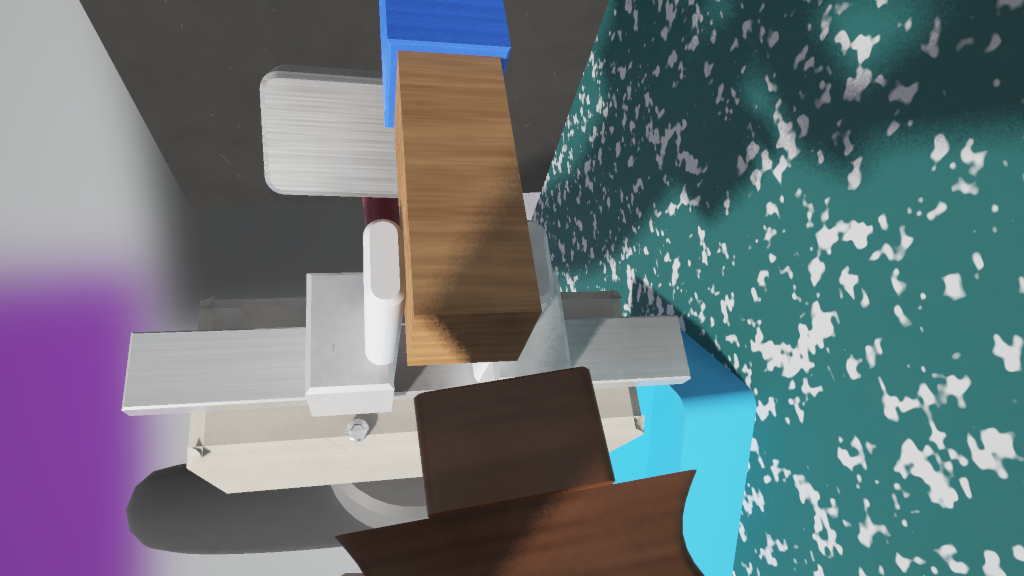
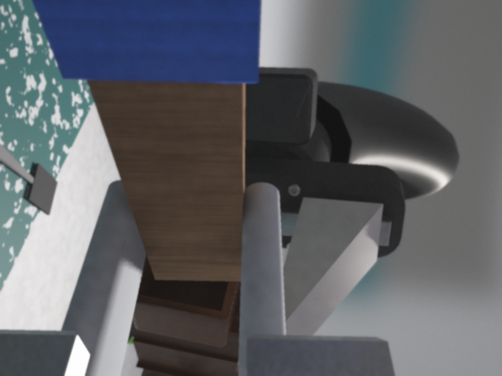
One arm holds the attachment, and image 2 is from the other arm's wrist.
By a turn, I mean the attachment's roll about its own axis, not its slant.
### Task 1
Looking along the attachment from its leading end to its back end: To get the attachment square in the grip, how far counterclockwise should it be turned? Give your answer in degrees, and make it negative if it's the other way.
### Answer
-2
